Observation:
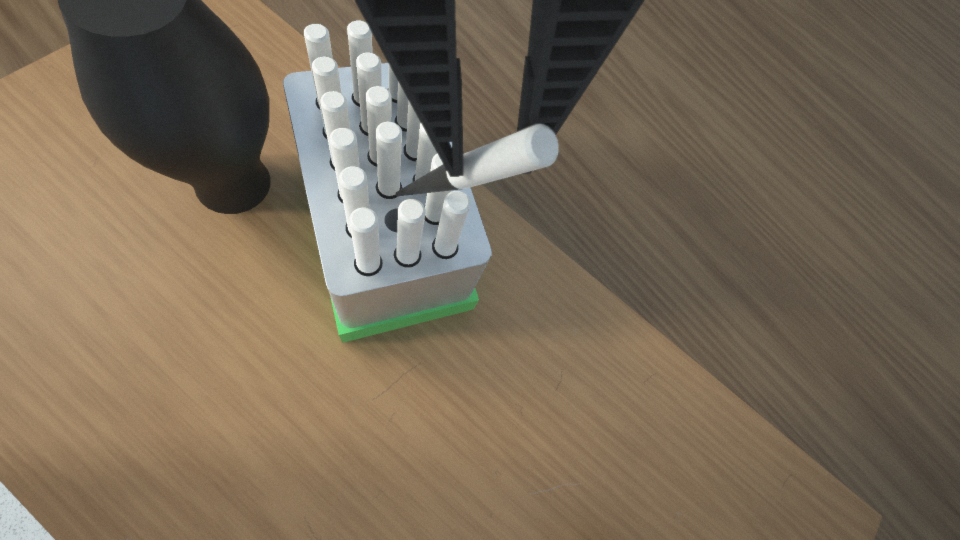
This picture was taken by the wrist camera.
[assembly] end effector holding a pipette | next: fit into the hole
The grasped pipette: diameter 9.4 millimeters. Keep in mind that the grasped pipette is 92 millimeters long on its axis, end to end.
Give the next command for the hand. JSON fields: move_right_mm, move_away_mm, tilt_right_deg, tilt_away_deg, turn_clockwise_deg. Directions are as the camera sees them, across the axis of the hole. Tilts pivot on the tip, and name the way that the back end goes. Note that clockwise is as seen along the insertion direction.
{"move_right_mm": 0.6, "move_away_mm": 0.2, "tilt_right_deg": -20, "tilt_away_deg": 21, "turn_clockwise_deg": 0}
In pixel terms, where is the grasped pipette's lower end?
(397, 194)
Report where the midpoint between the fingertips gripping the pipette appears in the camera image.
(489, 164)
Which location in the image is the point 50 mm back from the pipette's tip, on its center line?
(456, 174)
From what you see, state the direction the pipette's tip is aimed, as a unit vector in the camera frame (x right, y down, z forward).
[-0.50, -0.02, 0.86]
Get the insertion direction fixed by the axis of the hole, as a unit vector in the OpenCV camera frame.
[-0.18, 0.36, 0.92]
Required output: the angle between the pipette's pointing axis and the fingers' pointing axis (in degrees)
42 degrees
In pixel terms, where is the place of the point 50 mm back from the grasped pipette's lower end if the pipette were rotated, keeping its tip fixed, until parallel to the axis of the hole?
(400, 107)
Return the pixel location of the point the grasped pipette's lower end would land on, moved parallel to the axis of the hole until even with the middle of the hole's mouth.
(396, 220)
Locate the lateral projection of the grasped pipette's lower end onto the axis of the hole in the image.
(399, 193)
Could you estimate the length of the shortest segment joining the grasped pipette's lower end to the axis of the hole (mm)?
1 mm
